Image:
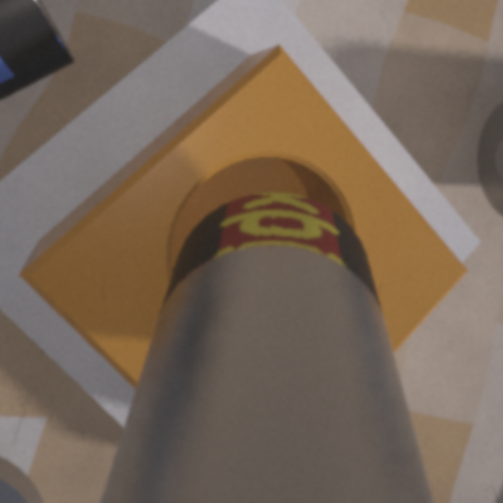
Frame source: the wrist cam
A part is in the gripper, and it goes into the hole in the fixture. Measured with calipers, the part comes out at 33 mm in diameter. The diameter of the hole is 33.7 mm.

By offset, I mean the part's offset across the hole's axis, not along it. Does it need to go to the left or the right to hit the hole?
right
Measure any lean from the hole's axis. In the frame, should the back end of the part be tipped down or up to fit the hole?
up
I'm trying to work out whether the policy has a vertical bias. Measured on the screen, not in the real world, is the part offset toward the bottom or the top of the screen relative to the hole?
Bottom
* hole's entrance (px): x=265, y=249
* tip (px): x=273, y=281
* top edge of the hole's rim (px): x=265, y=157
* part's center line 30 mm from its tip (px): x=270, y=425
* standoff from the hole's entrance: 8.4 mm
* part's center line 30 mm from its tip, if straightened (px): x=334, y=355
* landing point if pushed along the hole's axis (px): x=261, y=268
